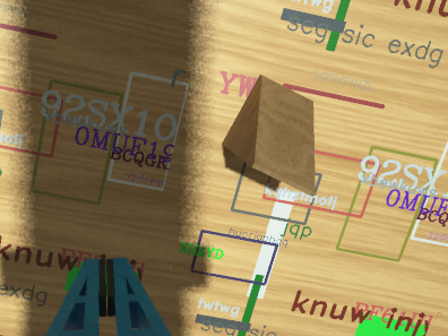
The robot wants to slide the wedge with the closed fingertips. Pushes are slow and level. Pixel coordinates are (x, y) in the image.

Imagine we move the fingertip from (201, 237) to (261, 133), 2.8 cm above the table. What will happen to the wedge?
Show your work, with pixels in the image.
In the image, it goes mostly up.
The center of mass is at (272, 138). Projected to the push's height, it's at (281, 143).
The push's line passes left of the center of mass.
Pushing up, left of the center of mass, turns it clockwise.
Answer: It slides, and turns clockwise by about 30° (seen from above).
